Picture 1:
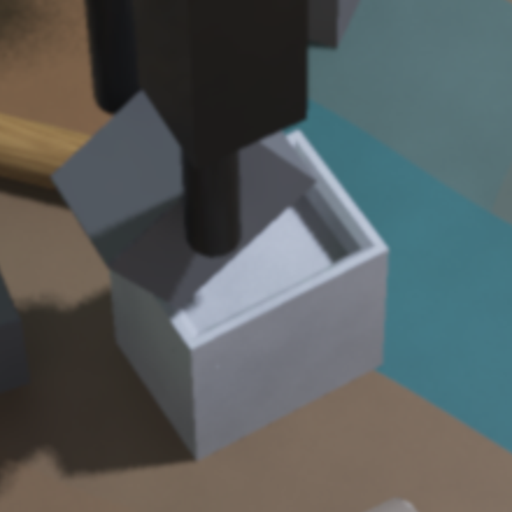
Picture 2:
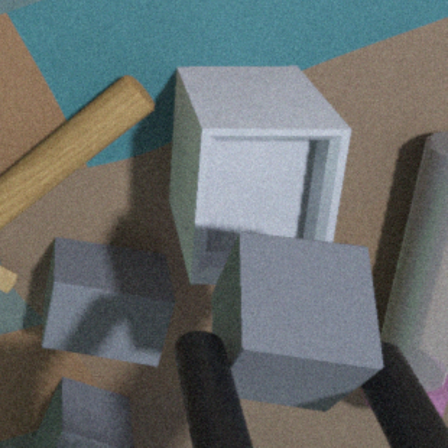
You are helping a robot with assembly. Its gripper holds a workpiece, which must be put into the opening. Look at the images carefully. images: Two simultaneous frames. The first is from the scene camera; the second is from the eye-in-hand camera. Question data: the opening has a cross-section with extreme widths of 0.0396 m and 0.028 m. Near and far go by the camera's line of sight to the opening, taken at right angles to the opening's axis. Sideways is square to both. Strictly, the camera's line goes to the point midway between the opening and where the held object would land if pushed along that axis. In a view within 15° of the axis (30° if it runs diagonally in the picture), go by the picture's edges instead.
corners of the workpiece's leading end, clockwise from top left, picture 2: [241, 231], [365, 246], [316, 305], [213, 291]
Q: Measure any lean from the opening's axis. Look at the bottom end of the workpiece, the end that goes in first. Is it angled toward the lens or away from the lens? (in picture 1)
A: away
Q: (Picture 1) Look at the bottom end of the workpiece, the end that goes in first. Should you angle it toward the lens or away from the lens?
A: toward
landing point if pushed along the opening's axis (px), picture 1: [220, 250]
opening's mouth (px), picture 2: [266, 211]
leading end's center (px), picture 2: [281, 271]
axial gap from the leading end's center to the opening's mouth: 17.6 mm
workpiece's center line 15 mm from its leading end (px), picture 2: [285, 332]
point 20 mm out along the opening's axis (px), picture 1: [244, 181]
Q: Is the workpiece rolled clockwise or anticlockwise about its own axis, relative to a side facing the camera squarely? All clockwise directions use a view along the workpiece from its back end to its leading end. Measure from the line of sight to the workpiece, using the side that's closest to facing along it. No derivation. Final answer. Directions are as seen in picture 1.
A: clockwise
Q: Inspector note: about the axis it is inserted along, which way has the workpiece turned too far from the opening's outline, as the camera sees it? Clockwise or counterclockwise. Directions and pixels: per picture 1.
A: clockwise
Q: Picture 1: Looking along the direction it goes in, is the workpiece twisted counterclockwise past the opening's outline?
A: No.
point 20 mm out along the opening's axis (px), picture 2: [287, 255]
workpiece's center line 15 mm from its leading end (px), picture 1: [178, 176]
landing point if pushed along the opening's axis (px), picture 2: [263, 231]
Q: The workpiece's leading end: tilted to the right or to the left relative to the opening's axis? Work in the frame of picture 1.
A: right
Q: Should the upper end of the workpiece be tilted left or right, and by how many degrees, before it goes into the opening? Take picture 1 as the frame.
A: Right, 31.1 degrees
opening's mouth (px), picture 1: [246, 237]
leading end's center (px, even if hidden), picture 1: [218, 201]
